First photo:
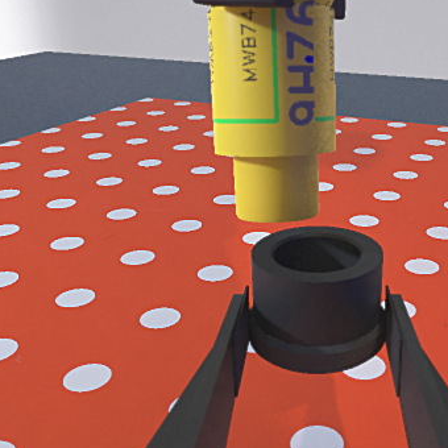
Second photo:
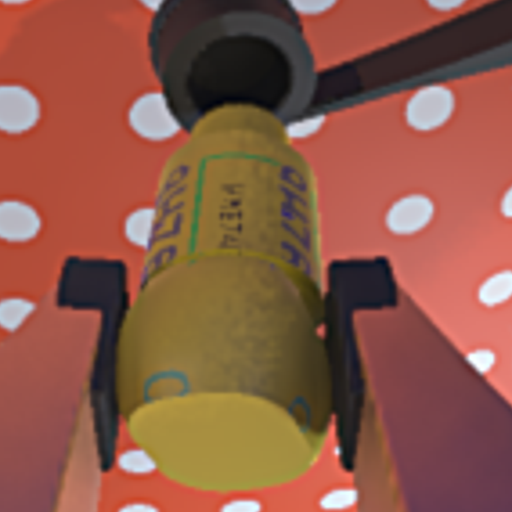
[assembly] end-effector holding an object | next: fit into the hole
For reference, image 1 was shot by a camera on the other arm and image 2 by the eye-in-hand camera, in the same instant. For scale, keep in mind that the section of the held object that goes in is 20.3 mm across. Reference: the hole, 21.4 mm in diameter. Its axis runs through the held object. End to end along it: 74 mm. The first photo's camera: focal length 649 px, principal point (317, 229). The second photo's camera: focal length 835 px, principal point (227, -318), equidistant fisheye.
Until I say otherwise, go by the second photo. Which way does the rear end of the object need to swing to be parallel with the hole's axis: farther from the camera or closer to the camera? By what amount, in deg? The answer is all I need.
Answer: Closer, 2°

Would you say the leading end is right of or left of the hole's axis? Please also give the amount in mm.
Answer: Left, 4.0 mm

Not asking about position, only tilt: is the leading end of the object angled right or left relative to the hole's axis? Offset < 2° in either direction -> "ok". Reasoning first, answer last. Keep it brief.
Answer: Leading end at (240, 143)
50 mm back along its center line: (230, 323)
If it were straight, that would be at (293, 302)
The difference has a component of 67.0 px left
At about 6.68 px/mm, that's 67.0 / 6.68 = 10.0 mm
Its rear end leans asin(10.0 / 50) = 12° that way, so its leading end points right
Final answer: Right

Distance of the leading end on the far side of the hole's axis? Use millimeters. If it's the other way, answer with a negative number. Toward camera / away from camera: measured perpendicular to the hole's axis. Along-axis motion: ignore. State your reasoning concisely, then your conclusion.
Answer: The second photo: leading end at (240, 143), hole at (240, 82)
The first photo: leading end at (277, 215), hole at (317, 251)
Let g be the gap along the axis, d the offset away from the second photo's camera, and s the offset to the right in the second photo
s ≈ -4.0 mm
In the second photo it looks 12.2 mm out along the axis: 0.48 g + 0.88 d + 0.02 s = 12.2
In the first photo it looks 8.8 mm out along the axis: 0.91 g + 0.02 d - 0.42 s = 8.8
Solving: g = 7.6 mm, d = 9.8 mm
Final answer: 9.8
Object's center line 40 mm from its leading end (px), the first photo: (272, 44)
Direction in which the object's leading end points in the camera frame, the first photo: [0.02, 0.98, 0.20]
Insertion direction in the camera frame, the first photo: [0.00, 0.92, 0.39]
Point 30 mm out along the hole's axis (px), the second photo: (267, 157)
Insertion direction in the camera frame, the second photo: [-0.14, 0.00, 0.99]
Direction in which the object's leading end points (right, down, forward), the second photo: [0.04, -0.08, 1.00]
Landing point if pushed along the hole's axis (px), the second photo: (234, 125)
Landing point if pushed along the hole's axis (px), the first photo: (278, 244)

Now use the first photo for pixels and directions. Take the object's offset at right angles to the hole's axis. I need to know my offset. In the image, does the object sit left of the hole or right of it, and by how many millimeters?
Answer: Left of it, 9.4 mm

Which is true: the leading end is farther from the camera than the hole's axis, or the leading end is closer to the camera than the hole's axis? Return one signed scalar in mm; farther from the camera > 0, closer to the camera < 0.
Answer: 4.7
